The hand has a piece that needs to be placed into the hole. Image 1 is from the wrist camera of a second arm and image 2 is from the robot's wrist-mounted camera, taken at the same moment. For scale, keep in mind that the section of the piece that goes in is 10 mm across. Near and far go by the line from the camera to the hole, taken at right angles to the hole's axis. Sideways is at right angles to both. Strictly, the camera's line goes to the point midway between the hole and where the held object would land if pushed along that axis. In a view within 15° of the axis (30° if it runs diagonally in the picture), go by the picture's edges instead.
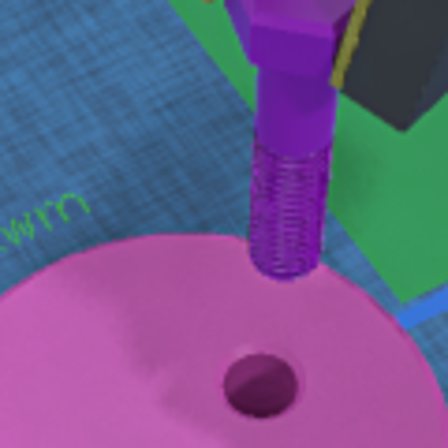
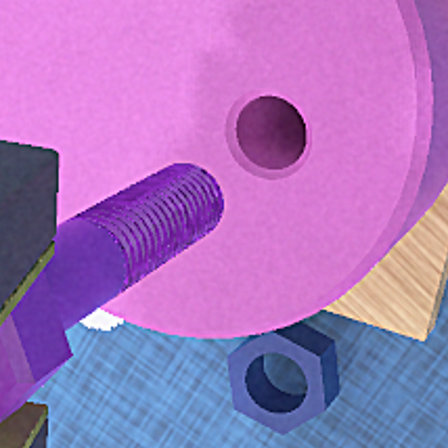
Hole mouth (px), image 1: [260, 380]
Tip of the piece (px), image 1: [284, 252]
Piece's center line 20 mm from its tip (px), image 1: [291, 161]
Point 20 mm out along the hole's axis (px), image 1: [262, 305]
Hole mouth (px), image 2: [268, 134]
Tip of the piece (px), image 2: [189, 199]
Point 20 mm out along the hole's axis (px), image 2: [217, 159]
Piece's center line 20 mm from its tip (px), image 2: [115, 244]
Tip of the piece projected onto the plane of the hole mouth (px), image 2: [276, 151]
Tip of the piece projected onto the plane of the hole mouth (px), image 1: [279, 381]
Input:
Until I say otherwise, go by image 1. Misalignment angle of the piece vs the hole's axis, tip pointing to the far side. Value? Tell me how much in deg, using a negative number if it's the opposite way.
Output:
1
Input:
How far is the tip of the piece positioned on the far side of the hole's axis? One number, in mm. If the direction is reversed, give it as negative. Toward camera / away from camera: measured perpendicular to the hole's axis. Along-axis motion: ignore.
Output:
0.1
